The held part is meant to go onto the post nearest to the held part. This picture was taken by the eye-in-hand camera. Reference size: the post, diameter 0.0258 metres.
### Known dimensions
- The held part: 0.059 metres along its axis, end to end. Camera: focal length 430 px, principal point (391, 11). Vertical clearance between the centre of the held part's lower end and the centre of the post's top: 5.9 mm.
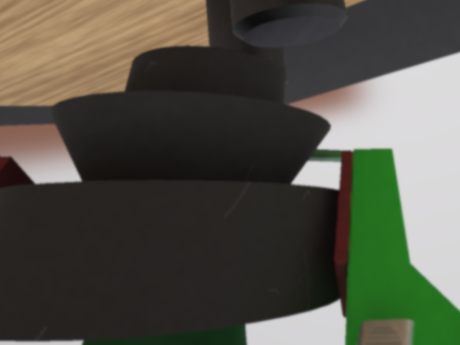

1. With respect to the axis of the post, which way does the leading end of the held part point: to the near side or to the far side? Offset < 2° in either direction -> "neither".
far side
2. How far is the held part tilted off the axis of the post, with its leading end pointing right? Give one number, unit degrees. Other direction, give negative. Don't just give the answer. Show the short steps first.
Leading end at (213, 71)
30 mm back along its center line: (187, 226)
If it were straight, that would be at (225, 221)
The difference has a component of 36.9 px left
At about 5.82 px/mm, that's 36.9 / 5.82 = 6.3 mm
Its rear end leans asin(6.3 / 30) = 12° that way, so its leading end points right
Answer: +12
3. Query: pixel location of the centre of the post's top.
(293, 33)
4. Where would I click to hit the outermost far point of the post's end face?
(290, 46)
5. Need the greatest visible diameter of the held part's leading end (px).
155 px
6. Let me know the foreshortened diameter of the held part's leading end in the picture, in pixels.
45 px
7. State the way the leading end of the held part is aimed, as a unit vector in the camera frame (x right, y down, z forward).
[-0.02, -0.89, 0.45]
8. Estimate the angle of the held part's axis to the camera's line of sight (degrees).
72°
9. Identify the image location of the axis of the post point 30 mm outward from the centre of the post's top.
(312, 169)
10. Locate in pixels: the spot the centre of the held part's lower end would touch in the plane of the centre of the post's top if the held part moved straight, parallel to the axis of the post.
(211, 45)
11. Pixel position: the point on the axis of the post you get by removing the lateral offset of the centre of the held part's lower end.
(296, 58)
